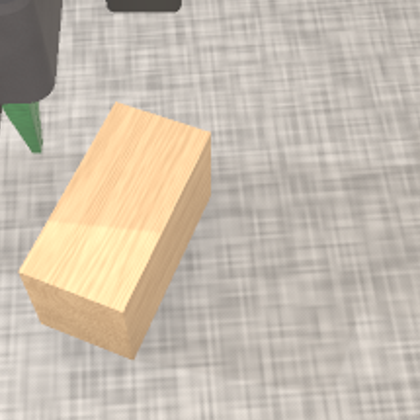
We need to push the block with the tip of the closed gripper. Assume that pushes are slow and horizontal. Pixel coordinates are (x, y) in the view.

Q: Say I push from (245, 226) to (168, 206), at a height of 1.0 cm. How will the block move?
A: It slides, and turns counterclockwise by about 20° (seen from above).
